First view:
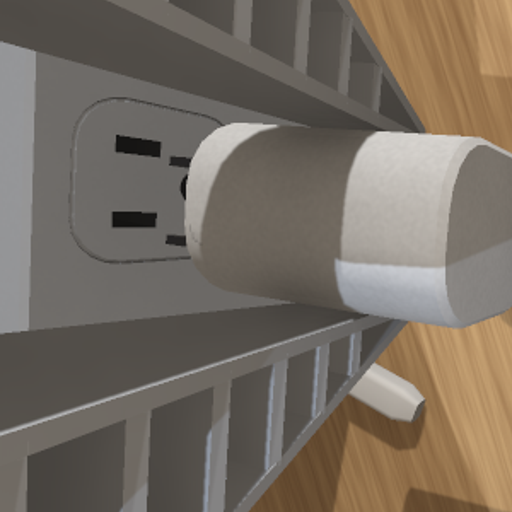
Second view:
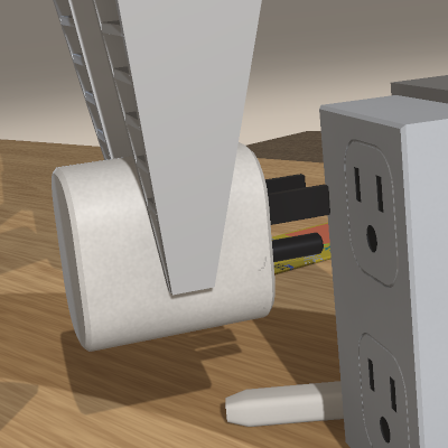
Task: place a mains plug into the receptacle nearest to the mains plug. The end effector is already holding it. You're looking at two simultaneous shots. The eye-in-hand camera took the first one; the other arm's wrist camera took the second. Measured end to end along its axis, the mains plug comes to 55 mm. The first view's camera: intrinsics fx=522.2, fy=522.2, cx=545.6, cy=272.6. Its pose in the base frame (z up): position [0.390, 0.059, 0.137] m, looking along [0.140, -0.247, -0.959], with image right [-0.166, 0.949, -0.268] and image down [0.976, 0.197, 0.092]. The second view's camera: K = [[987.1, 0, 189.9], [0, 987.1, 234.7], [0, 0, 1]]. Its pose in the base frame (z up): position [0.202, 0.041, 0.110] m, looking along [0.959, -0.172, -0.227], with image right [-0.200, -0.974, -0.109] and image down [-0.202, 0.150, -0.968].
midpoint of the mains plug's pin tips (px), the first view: (211, 203)
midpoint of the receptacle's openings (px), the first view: (165, 185)
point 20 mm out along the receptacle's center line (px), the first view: (254, 203)
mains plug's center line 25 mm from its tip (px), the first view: (331, 217)
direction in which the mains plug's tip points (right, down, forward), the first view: [-0.96, -0.12, 0.26]
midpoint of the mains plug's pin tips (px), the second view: (318, 216)
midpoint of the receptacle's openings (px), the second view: (369, 212)
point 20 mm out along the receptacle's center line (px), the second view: (281, 226)
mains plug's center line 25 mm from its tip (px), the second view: (207, 235)
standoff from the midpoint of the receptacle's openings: 11 mm
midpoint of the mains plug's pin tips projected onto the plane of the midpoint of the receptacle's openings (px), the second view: (367, 209)
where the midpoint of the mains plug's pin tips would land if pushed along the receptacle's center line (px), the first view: (162, 193)

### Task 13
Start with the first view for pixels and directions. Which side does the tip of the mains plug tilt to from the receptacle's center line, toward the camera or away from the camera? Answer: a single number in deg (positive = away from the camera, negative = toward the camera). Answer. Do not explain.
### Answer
1

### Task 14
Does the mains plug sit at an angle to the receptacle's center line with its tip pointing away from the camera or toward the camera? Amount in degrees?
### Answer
away, 1 deg

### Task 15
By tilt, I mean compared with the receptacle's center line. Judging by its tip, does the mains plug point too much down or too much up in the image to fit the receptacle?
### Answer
down

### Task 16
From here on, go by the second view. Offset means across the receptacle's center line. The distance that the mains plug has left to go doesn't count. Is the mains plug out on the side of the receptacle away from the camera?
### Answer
Yes
